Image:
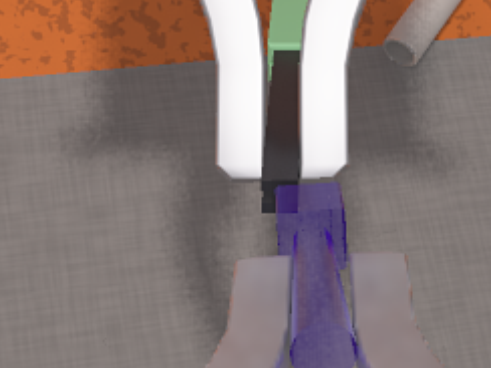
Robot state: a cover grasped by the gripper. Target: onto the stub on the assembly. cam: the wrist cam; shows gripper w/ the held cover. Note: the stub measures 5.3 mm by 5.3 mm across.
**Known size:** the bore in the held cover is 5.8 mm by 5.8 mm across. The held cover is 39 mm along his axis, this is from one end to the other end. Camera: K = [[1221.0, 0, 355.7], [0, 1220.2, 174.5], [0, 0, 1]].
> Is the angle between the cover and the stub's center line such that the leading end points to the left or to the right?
left
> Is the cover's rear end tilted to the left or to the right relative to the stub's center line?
right
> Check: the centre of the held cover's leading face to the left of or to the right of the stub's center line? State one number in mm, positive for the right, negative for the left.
4.4
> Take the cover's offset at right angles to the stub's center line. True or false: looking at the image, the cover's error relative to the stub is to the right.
True
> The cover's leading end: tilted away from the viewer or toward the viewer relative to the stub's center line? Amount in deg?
3° away
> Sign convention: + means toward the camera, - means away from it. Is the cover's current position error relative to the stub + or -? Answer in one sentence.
The error is -.
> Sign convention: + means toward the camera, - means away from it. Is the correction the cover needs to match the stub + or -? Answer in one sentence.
The correction is +.
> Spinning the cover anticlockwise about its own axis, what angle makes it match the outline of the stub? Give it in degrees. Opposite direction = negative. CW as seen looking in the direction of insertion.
-2
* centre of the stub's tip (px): (279, 196)
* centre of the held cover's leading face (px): (309, 212)
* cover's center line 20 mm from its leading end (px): (316, 277)
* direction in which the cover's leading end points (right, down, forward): [-0.08, -0.40, 0.91]
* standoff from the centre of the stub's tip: 1.6 mm
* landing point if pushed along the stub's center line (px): (309, 208)
